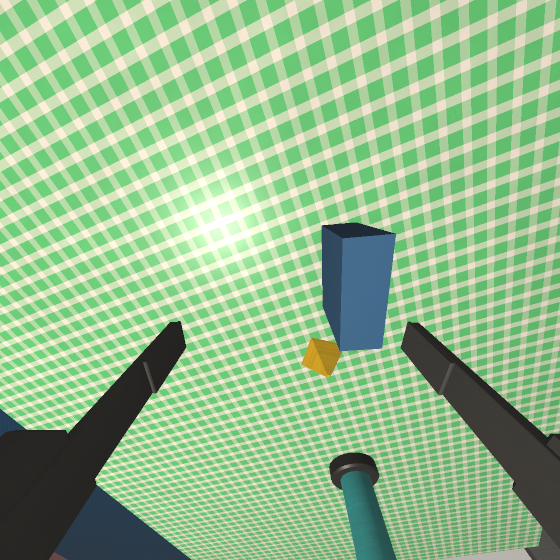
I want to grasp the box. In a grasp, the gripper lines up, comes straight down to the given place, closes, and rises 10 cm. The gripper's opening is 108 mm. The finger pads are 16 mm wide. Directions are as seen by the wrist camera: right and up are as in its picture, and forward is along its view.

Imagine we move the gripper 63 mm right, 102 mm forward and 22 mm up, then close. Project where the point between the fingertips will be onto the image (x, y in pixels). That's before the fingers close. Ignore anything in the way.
(349, 284)

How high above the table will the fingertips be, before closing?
47 mm

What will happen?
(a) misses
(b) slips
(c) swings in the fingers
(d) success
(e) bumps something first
d

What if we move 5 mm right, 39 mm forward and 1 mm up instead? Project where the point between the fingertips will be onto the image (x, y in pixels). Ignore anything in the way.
(296, 317)

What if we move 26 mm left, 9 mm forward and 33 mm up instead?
(243, 268)

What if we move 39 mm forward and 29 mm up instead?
(289, 276)

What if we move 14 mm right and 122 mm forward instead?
(298, 304)

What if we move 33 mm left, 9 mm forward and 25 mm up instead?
(230, 284)

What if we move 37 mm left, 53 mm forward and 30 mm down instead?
(239, 354)

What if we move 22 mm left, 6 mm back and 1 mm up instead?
(247, 335)

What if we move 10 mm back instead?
(294, 340)
